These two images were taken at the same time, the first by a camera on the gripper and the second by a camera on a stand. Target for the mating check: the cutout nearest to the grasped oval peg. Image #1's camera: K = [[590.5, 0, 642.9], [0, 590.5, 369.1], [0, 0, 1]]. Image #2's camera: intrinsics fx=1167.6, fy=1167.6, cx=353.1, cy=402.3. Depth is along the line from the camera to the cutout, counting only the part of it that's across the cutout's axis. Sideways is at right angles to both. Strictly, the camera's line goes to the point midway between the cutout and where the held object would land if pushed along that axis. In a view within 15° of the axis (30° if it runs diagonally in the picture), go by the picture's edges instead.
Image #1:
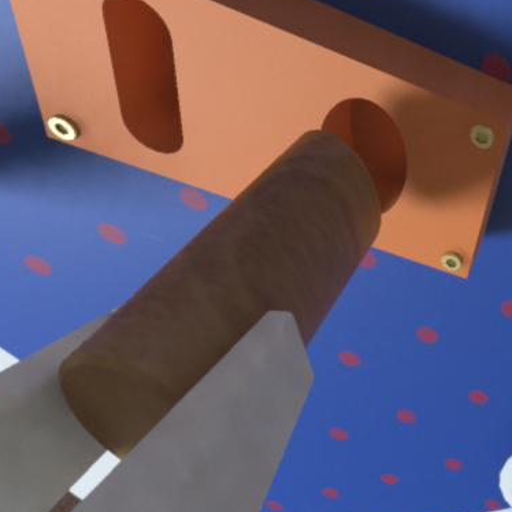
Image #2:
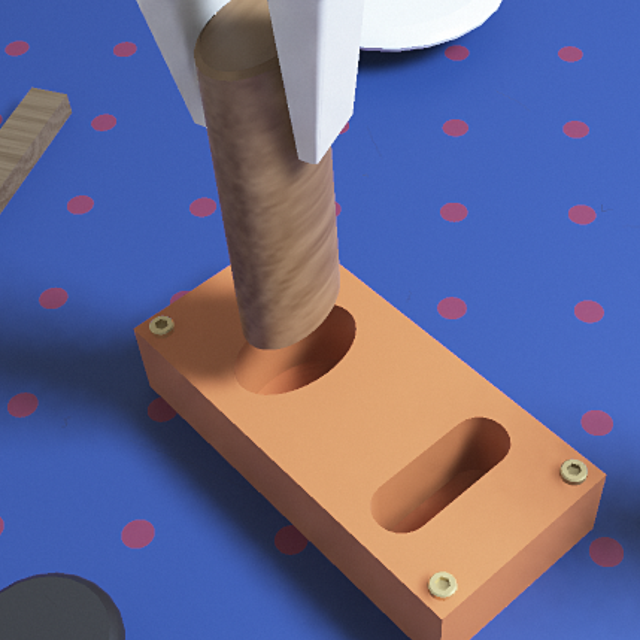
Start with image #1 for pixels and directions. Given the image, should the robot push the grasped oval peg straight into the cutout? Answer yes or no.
No. Twist the grasped oval peg 19° clockwise, as seen from its back end. Then push it straight in.

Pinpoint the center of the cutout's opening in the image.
(362, 161)

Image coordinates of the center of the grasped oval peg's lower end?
(340, 191)

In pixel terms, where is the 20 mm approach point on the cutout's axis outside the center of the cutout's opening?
(334, 196)

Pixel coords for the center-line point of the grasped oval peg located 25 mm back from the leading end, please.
(297, 244)

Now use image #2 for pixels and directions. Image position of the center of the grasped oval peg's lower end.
(291, 304)

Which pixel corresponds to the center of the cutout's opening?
(295, 347)

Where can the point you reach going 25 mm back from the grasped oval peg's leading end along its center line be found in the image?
(283, 232)

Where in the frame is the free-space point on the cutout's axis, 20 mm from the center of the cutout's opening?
(289, 296)

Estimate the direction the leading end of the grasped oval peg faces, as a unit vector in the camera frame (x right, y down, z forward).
[0.04, 0.59, 0.80]

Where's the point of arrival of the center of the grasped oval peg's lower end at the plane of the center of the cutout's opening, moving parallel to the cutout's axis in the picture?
(296, 346)

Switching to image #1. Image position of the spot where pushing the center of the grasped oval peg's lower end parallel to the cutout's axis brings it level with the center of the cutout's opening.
(363, 163)

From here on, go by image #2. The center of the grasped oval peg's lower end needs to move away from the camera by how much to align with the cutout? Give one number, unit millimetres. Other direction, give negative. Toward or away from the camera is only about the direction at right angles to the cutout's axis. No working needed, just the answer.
0
